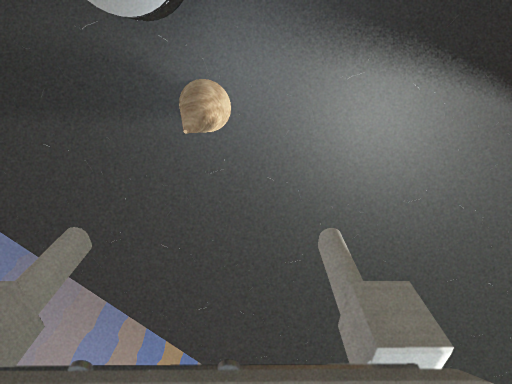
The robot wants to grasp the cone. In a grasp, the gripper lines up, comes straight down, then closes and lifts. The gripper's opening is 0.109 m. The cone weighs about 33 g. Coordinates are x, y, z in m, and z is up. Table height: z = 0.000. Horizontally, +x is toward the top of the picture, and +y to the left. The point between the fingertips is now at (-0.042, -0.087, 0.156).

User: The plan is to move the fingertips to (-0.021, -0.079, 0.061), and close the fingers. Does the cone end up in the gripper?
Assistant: No.
